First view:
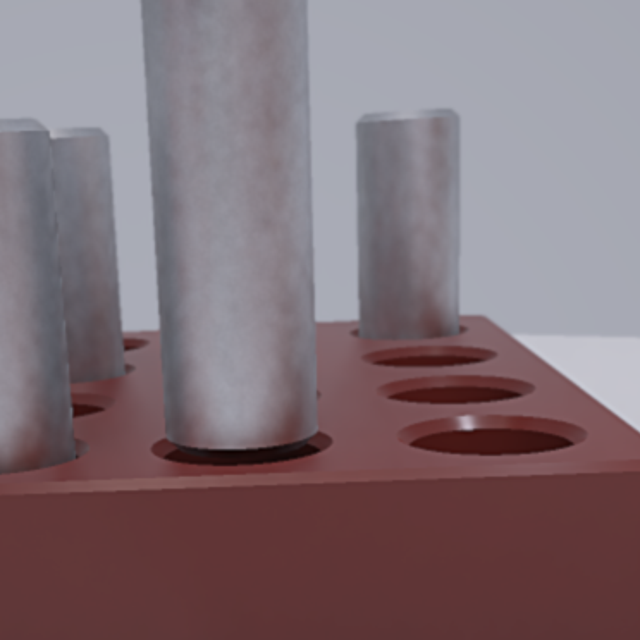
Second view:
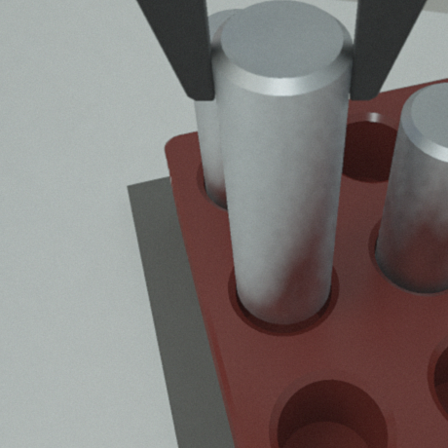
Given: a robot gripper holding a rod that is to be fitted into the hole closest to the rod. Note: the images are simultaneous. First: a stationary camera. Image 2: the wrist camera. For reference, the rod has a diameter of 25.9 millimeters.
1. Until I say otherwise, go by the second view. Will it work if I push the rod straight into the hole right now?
Yes. It's lined up and straight, so guide it straight in.
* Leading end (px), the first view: [241, 443]
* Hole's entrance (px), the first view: [241, 444]
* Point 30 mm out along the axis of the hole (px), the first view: [233, 265]
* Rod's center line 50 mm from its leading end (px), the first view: [229, 137]
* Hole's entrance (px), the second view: [283, 285]
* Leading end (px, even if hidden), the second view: [283, 285]
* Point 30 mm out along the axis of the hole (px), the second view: [283, 222]
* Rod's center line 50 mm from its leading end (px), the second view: [282, 169]
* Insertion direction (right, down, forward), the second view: [-0.01, 0.63, 0.78]
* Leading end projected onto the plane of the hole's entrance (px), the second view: [283, 285]
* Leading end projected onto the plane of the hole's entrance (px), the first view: [241, 444]
